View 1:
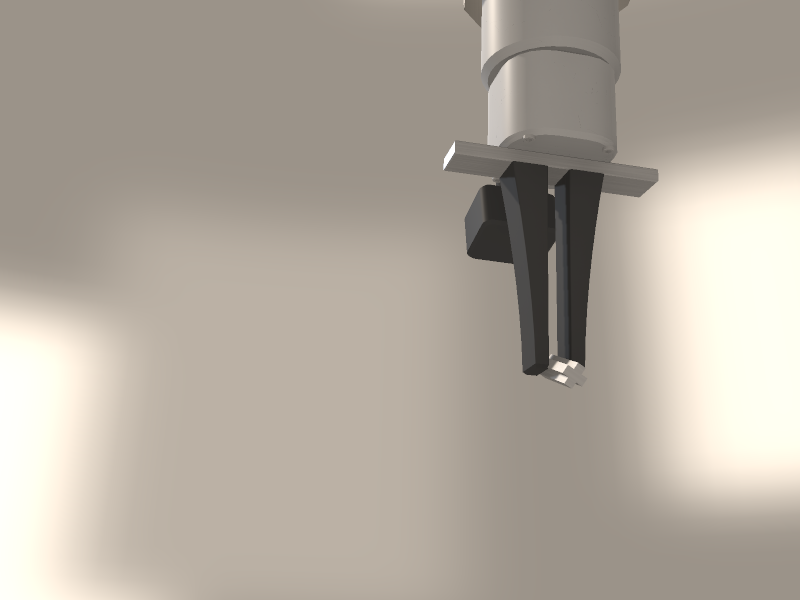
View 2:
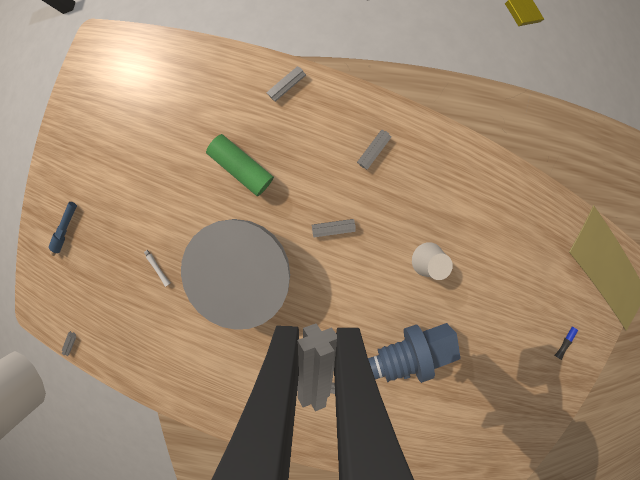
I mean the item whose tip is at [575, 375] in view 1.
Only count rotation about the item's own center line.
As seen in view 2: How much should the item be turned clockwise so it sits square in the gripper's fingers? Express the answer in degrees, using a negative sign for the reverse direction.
28
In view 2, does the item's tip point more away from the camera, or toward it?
away
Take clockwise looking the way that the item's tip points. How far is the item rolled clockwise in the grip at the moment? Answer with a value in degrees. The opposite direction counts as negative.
-28
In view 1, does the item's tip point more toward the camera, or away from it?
toward
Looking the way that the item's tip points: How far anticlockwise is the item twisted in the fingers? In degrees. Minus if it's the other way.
28
